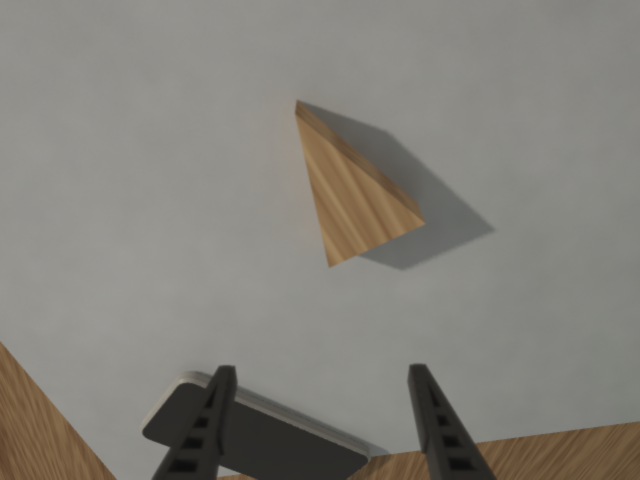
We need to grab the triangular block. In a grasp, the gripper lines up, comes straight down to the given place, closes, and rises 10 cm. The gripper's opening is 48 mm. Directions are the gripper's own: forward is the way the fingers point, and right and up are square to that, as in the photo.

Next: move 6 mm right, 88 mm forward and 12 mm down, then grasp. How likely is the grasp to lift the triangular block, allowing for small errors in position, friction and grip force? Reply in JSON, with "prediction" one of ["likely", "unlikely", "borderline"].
{"prediction": "borderline"}

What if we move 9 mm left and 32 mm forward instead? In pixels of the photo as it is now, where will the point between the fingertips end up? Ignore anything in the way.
(294, 298)

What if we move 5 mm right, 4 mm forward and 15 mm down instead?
(337, 396)

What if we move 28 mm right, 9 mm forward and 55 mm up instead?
(442, 181)

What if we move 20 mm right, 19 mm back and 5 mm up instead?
(407, 420)
